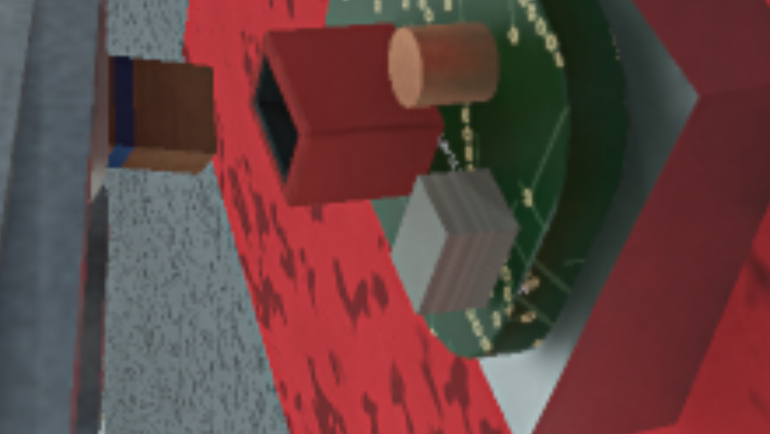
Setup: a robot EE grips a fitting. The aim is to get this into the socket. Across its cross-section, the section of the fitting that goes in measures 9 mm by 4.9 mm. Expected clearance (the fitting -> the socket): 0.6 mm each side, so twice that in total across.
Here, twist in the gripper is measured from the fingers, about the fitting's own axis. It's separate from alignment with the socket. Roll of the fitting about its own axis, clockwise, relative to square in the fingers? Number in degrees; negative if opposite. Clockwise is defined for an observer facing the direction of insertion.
26
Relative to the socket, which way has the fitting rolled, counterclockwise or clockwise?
clockwise
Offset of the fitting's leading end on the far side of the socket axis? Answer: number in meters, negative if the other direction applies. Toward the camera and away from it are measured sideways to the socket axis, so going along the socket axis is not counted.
0.004
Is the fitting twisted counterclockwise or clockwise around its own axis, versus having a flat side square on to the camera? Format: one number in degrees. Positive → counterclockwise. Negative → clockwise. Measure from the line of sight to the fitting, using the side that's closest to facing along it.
26
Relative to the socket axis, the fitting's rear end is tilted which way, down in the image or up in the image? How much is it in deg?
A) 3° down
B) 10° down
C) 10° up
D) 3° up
C
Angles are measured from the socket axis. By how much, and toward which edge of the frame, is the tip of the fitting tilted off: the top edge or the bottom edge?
10° toward the bottom edge
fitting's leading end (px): [207, 120]
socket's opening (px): [274, 118]
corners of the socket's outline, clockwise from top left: [265, 56], [297, 134], [284, 181], [254, 102]
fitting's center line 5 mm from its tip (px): [155, 115]
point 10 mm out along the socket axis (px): [170, 126]
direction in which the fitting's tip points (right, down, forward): [0.96, 0.12, 0.26]
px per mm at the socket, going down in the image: 10.9
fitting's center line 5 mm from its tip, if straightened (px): [155, 124]
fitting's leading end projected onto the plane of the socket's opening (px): [261, 115]
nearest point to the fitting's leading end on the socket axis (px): [219, 122]
